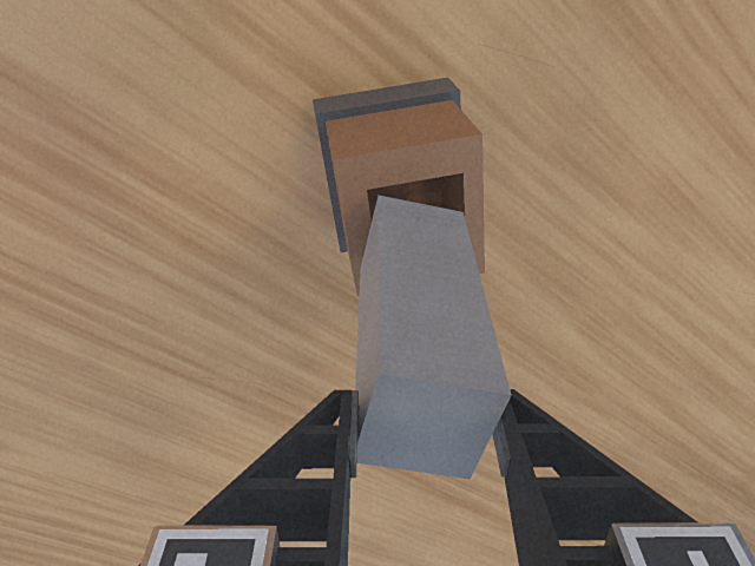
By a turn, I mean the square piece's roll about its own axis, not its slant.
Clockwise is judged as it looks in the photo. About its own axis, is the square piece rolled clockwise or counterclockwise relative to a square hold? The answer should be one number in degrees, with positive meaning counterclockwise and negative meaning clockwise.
-13
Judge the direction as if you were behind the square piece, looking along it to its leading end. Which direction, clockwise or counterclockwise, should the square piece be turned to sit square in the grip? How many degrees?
counterclockwise, 13°
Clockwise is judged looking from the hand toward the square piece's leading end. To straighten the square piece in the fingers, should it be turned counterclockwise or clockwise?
counterclockwise
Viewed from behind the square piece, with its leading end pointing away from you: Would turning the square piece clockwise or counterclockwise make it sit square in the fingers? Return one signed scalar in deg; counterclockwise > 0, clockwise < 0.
13
